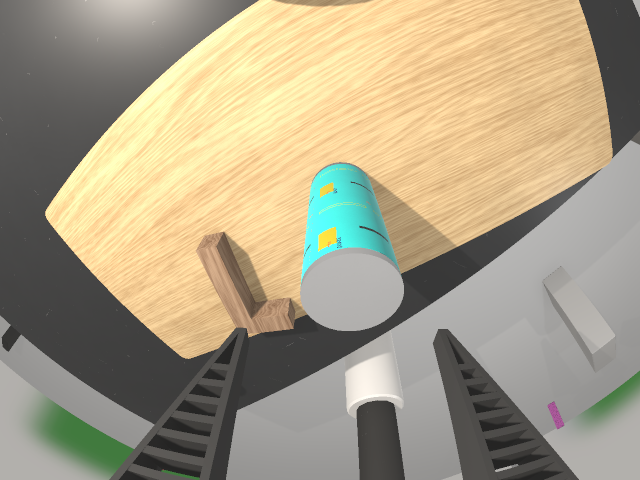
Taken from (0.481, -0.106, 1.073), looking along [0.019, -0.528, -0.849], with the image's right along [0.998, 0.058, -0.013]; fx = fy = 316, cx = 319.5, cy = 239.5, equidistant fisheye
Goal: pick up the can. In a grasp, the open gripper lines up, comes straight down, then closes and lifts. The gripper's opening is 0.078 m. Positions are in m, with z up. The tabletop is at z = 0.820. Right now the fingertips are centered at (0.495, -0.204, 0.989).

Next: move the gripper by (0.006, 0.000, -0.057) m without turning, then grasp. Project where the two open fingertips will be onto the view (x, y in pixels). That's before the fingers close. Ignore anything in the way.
(278, 256) and (417, 258)

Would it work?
Yes
